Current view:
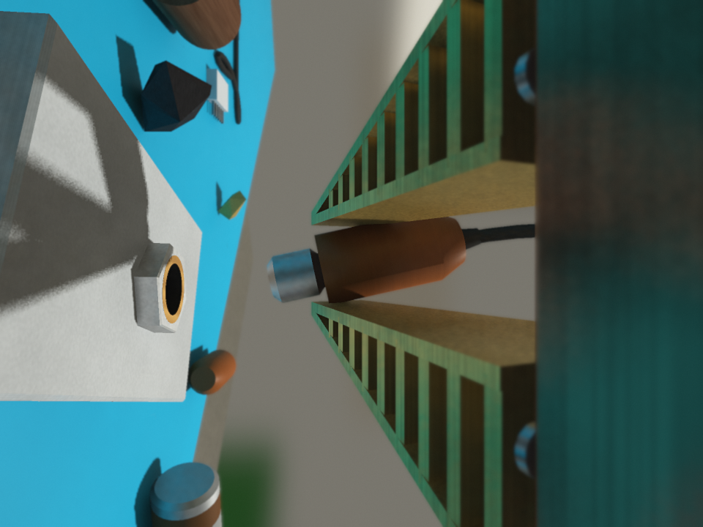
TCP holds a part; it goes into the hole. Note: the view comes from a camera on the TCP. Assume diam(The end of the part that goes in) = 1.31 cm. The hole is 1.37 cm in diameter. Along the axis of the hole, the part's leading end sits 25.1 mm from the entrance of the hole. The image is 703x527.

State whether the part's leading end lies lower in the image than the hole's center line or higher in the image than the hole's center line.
higher
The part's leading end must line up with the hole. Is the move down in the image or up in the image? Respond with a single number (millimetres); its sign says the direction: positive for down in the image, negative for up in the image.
2.6
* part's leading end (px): [271, 281]
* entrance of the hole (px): [173, 289]
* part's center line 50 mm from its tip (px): [449, 242]
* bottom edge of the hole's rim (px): [172, 315]
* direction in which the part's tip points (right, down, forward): [-0.98, 0.21, -0.06]
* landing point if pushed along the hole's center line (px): [176, 279]
